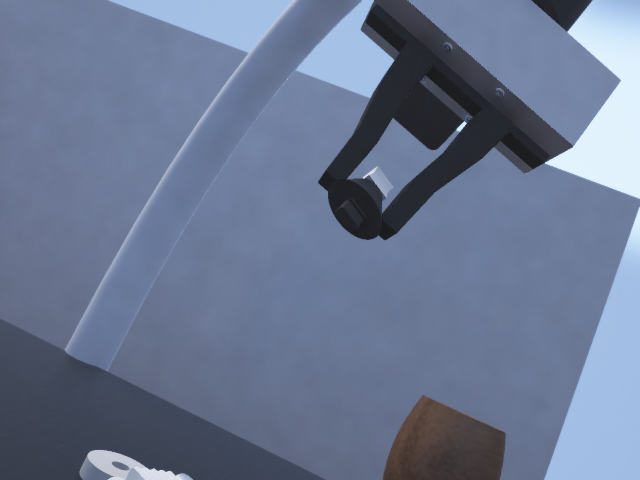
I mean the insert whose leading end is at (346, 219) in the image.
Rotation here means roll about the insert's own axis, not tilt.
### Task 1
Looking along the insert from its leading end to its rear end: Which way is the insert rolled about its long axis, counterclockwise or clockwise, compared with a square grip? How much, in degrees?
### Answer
12° clockwise
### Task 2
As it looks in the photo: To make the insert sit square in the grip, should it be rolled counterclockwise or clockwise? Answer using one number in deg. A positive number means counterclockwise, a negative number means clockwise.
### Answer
12
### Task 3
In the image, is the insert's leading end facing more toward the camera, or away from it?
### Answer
Toward
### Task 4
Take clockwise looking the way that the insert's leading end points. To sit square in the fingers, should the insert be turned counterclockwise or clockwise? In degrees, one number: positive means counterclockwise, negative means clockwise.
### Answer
-12
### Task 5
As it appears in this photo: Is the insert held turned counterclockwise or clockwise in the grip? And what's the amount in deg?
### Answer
12° clockwise
